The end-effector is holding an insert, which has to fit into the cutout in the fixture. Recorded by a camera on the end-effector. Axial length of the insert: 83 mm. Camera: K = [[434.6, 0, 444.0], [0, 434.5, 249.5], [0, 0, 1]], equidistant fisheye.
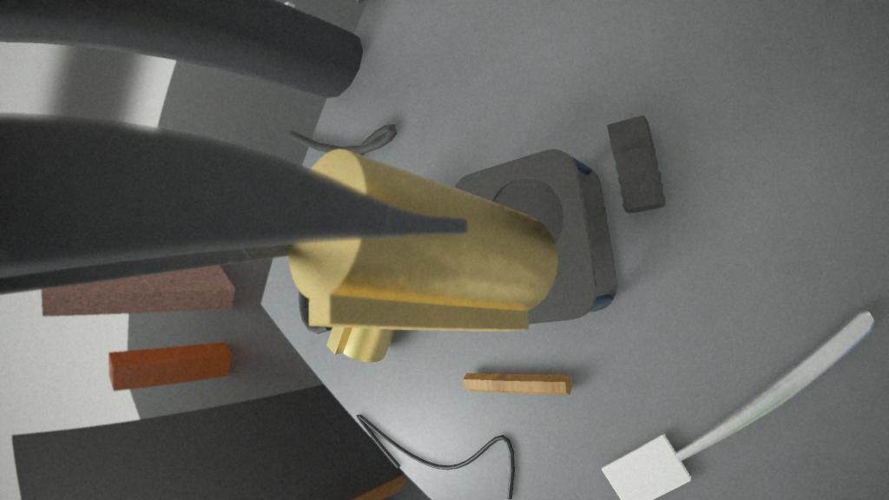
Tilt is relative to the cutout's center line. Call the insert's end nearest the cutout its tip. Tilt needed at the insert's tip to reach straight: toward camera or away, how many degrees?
Away, 7.9°
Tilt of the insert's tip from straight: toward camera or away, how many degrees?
Toward, 7.9°
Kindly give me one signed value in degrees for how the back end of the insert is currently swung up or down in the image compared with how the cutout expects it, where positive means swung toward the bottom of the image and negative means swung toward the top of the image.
-6.5°
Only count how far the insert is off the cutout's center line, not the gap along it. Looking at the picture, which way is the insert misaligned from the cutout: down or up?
Down
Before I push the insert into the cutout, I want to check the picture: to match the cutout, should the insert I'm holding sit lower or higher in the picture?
higher
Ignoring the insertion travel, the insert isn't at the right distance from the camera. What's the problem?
It's too close to the camera.
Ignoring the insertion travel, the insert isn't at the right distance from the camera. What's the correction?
Move it farther from the camera.
